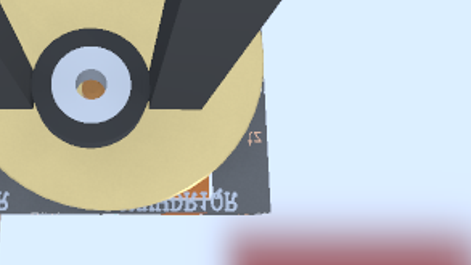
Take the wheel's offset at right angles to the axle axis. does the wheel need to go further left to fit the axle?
no

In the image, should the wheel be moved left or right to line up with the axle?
Right

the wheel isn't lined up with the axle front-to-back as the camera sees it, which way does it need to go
back, away from the camera
